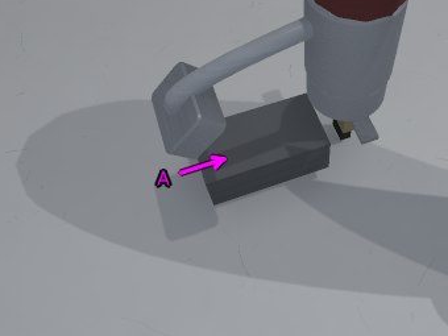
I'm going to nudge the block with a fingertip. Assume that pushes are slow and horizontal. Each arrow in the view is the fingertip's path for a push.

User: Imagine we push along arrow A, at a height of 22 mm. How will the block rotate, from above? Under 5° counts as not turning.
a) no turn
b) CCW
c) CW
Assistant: a
